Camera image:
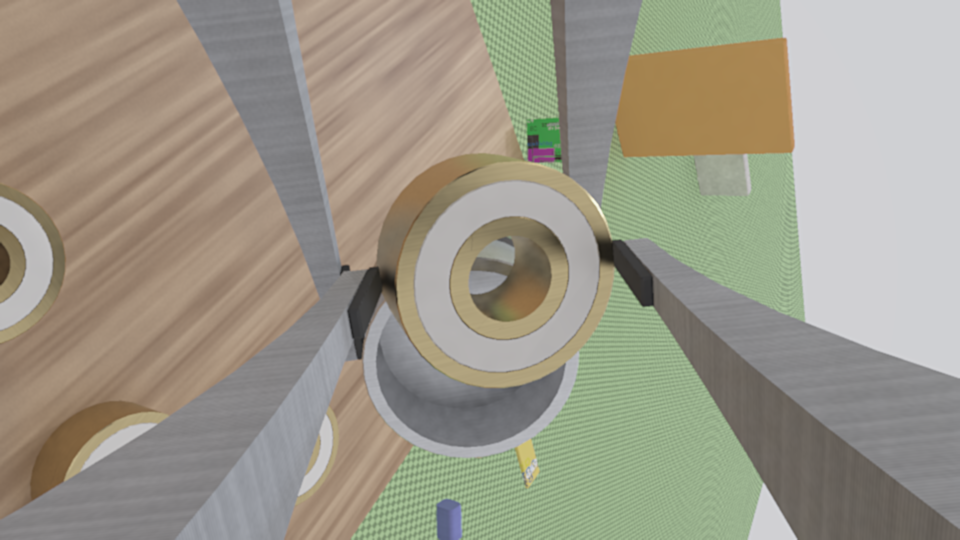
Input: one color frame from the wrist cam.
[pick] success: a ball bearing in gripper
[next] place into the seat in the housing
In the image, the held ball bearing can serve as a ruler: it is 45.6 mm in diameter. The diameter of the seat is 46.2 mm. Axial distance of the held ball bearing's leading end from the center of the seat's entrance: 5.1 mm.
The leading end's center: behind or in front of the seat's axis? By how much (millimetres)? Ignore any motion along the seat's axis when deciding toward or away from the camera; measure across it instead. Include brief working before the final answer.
Leading end at (478, 256), seat at (472, 362)
Gap along the axis ≈ 5.1 mm
Pushed straight in, it lands at (476, 250)
Its miss has a component of 107.0 px toward the viewer
Scale that way ≈ 3.99 px/mm
Offset = 107.0 / 3.99 = 26.8 mm
Final answer: in front, 26.8 mm
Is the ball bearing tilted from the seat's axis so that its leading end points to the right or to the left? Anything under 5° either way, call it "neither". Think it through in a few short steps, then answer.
Leading end at (478, 256)
20 mm back along its center line: (509, 278)
If it were straight, that would be at (488, 283)
The difference has a component of 22.3 px to the right
At about 5.13 px/mm, that's 22.3 / 5.13 = 4.3 mm
Its rear end leans asin(4.3 / 20) = 12° that way, so its leading end points to the left
Final answer: left
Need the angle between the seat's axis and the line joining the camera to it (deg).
25°
